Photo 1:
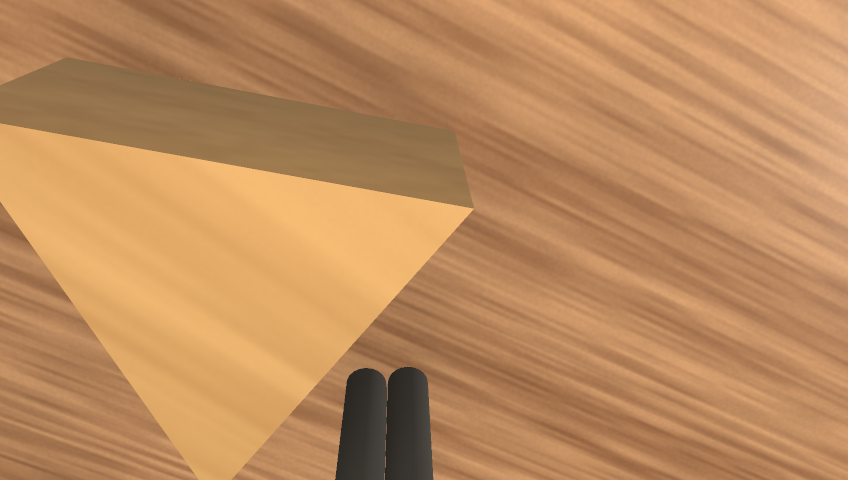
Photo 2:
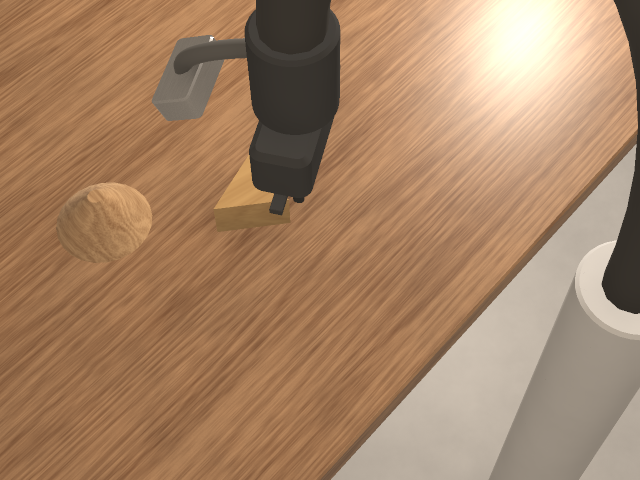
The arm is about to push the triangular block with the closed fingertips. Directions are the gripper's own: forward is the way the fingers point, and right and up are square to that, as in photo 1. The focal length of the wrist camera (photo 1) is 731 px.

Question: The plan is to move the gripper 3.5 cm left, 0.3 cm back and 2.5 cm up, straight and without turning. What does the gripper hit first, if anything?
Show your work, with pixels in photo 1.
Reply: Path of the gripper's tip: (387, 387) to (166, 277)
Height above the table: 0.5 cm to 0.9 cm
After 0.6 cm, a finger hits the triangular block at (244, 461).
Answer: The triangular block

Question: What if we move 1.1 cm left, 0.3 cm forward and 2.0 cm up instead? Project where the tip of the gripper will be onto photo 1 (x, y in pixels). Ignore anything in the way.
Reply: (319, 282)
